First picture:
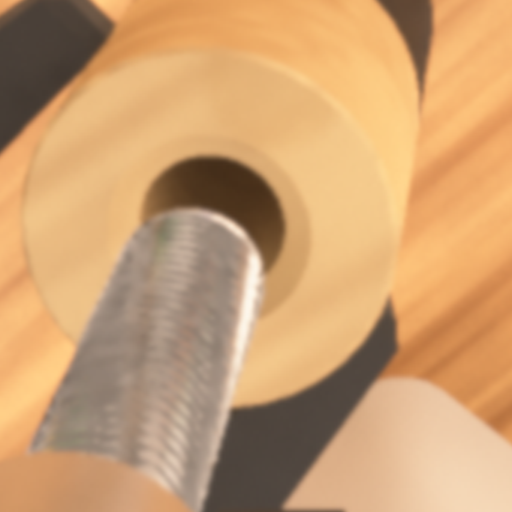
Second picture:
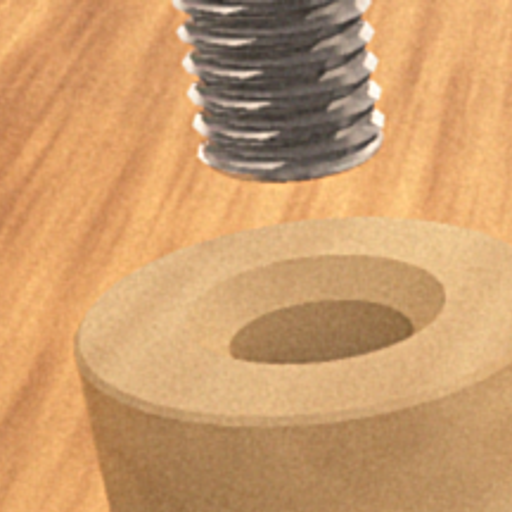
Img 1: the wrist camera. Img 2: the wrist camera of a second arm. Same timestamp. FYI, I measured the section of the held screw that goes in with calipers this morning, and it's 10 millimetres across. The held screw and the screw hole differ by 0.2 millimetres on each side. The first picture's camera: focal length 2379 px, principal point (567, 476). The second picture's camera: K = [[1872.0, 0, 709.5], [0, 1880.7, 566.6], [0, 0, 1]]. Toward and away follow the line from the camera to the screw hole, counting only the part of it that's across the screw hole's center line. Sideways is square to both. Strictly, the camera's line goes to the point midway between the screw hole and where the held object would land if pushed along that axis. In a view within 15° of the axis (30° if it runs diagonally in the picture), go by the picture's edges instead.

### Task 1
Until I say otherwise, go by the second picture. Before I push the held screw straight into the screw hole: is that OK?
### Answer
Yes. It's lined up and straight, so push it straight in.
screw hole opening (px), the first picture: (209, 234)
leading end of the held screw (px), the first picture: (192, 276)
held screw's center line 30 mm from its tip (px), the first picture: (124, 451)
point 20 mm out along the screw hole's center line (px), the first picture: (170, 332)
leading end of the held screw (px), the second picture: (294, 152)
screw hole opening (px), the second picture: (317, 306)
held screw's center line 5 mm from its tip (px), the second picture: (280, 59)
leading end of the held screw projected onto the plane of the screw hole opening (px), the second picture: (317, 306)
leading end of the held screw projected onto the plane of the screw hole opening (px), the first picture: (209, 234)
